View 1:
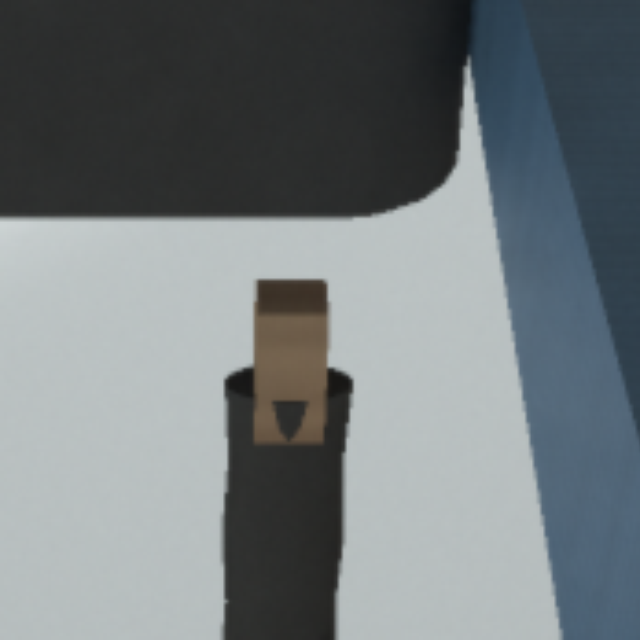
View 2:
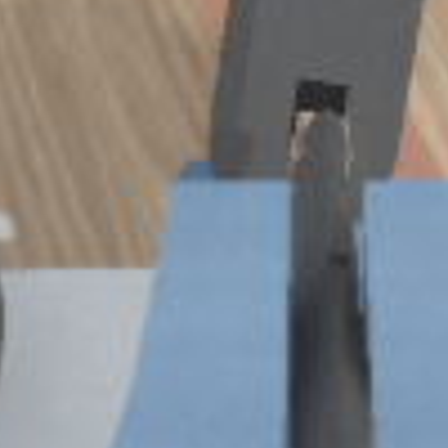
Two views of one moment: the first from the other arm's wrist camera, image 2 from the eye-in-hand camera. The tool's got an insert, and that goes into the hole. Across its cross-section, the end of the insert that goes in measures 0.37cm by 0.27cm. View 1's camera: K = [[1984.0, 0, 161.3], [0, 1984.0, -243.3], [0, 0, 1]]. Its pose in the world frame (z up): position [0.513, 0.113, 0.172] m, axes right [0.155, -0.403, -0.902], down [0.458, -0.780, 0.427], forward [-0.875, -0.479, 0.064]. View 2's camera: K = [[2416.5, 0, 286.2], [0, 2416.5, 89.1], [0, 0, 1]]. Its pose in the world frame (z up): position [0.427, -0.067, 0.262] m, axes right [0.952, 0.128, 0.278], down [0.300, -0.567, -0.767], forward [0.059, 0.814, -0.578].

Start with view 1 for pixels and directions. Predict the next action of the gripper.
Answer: It's lined up and straight, so guide it straight in.

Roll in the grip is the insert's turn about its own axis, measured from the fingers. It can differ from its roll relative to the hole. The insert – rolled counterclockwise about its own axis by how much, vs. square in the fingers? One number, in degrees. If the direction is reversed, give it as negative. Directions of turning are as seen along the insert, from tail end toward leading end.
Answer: -9.7
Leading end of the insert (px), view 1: (292, 296)
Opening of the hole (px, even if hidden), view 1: (298, 172)
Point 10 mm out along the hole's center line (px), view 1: (292, 323)
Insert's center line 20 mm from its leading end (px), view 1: (282, 566)
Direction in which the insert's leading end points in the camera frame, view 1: [0.00, -0.89, -0.46]
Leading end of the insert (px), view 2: (317, 146)
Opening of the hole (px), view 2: (318, 115)
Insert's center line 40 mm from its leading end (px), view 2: (328, 385)
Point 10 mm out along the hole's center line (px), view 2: (320, 155)
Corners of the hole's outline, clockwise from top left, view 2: (298, 78), (349, 85), (338, 152), (287, 144)
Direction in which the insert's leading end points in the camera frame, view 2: [0.00, -0.21, 0.98]
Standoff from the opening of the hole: 8.2 mm
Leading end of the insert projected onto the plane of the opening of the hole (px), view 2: (316, 114)
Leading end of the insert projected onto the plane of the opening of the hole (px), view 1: (297, 170)
